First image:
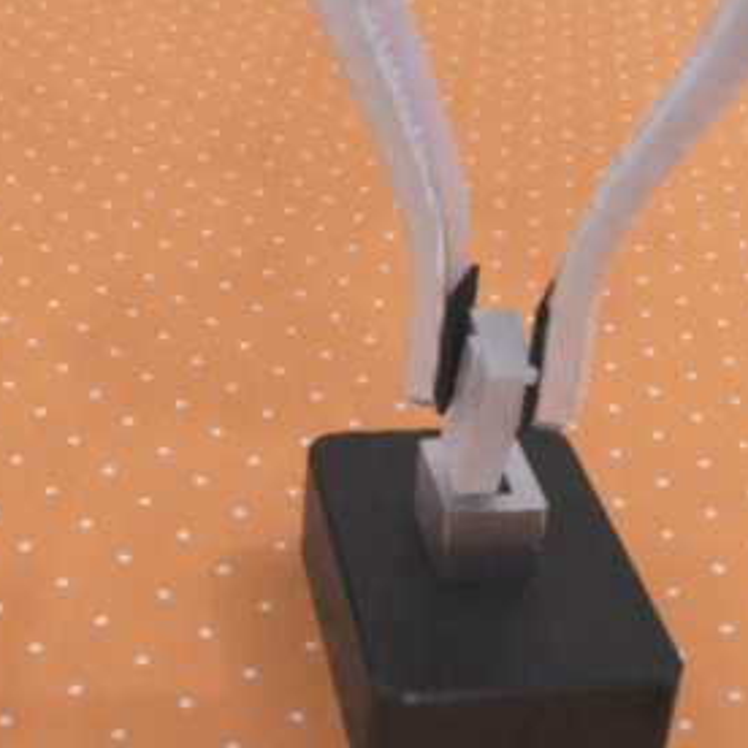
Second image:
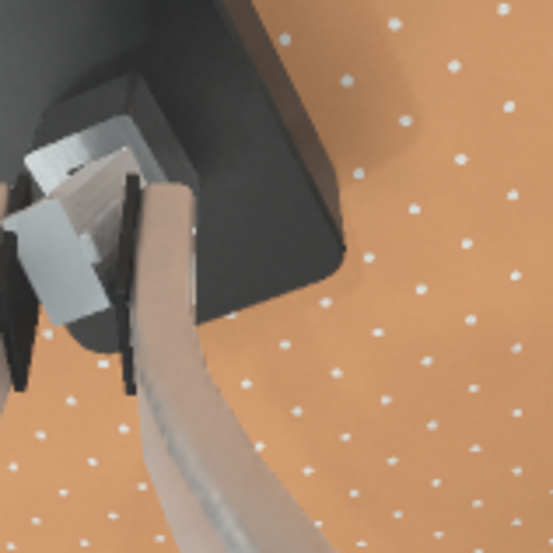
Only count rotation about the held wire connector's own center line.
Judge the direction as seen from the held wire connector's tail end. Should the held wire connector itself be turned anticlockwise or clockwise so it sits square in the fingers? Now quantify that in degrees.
Clockwise, 25°
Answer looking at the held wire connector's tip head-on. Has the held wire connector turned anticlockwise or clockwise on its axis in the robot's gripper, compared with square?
Clockwise
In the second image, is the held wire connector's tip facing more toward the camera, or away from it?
Away
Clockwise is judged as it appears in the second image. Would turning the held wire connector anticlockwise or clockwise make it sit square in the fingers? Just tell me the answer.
Clockwise
